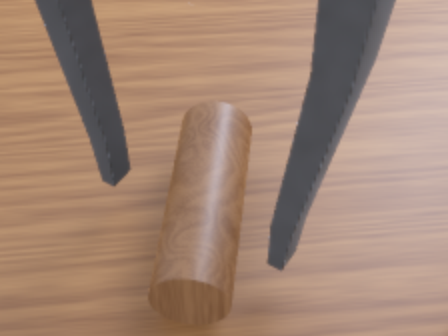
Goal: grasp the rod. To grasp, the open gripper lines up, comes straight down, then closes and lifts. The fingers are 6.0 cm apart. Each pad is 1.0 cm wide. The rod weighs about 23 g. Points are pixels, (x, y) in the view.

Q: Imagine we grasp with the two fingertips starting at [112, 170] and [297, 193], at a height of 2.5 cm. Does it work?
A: No.
